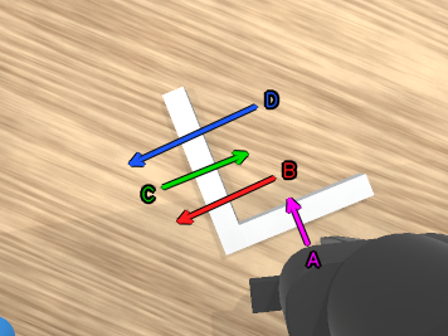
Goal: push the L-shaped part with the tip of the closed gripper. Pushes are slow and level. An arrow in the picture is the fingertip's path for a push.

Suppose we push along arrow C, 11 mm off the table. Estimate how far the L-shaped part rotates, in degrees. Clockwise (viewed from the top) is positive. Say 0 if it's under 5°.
24
